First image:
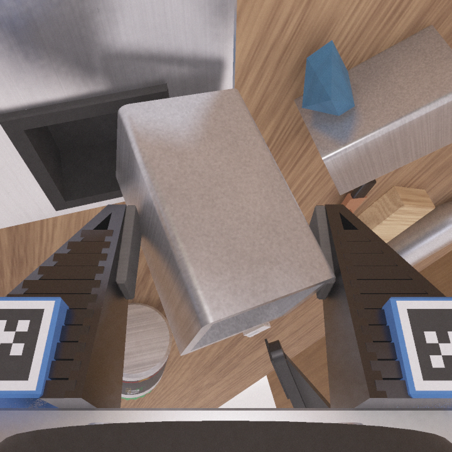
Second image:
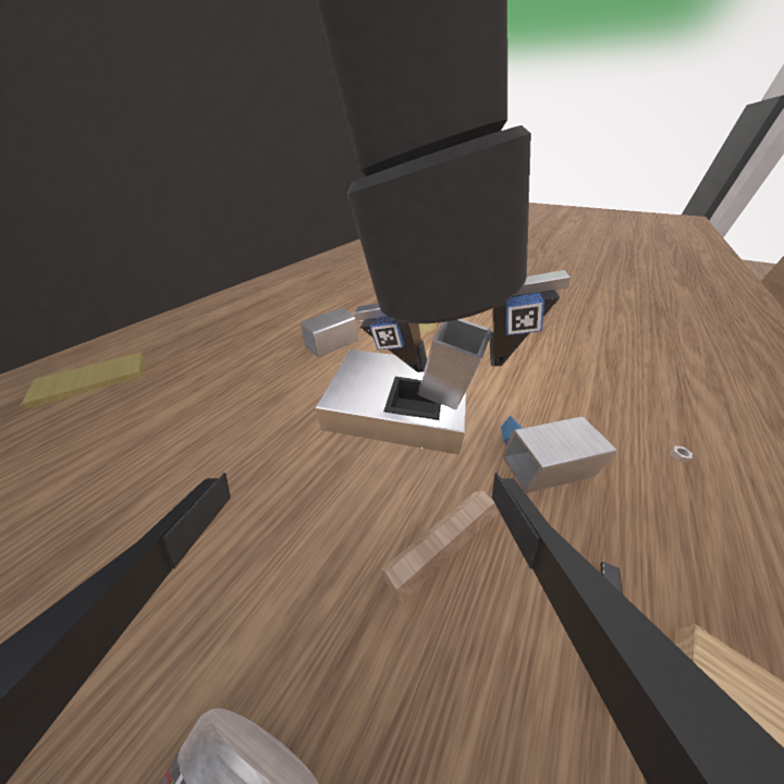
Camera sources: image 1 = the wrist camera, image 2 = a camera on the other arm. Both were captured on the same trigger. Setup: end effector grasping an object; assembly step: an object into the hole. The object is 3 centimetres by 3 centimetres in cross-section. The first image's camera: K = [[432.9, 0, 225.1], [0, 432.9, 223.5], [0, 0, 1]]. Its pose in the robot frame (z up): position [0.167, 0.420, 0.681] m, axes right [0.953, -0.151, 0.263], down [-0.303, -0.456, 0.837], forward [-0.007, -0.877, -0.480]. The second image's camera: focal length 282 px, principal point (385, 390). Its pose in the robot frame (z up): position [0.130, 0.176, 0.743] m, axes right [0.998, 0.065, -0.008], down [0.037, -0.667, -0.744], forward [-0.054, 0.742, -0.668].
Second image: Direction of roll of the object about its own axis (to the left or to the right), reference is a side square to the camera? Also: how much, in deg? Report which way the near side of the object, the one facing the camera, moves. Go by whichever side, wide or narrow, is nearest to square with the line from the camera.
Left, 2°
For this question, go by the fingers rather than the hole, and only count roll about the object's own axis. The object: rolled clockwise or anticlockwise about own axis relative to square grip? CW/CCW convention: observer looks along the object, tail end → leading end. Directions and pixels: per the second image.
Clockwise
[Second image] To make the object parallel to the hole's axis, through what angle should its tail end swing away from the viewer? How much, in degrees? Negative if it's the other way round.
+8
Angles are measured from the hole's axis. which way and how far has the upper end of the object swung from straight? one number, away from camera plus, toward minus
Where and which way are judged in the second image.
-8°
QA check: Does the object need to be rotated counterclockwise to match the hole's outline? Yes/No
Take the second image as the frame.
Yes
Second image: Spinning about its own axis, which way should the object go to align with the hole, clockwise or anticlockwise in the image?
It should go anticlockwise.
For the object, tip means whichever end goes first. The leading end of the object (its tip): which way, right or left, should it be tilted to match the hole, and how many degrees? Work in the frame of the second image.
Right, 7°
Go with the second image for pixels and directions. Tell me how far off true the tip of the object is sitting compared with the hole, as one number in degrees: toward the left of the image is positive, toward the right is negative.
7°
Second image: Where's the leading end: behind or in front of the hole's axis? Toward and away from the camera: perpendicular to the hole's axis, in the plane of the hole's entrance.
Behind
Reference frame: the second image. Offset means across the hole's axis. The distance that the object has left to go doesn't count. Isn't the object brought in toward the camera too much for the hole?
No
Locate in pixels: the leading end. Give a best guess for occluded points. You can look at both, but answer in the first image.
(174, 136)
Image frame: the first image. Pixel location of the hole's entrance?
(105, 158)
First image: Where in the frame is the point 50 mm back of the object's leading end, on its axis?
(252, 317)
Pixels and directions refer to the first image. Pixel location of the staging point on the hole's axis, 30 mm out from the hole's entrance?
(121, 254)
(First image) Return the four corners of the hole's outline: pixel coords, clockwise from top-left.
(23, 130), (153, 105), (167, 179), (65, 201)
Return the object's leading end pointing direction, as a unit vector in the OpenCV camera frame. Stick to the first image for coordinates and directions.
[-0.38, -0.86, 0.34]
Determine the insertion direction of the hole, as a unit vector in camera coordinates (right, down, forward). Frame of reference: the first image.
[-0.26, -0.84, 0.48]
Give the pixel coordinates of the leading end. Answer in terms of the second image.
(442, 388)
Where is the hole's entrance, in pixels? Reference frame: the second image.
(415, 395)
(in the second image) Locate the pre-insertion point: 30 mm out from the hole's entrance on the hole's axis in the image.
(418, 362)
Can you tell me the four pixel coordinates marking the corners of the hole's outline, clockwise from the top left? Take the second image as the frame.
(398, 379), (438, 385), (434, 413), (390, 406)
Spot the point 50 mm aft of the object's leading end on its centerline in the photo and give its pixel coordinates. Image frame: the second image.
(463, 335)
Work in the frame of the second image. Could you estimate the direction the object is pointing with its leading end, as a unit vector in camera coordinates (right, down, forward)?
[-0.09, 0.63, 0.77]
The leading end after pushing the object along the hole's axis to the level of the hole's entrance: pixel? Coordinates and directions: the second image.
(442, 392)
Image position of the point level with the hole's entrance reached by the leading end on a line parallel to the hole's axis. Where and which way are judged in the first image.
(170, 125)
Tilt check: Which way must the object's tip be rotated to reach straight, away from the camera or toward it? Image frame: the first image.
The tip must be rotated 7° away from the camera.
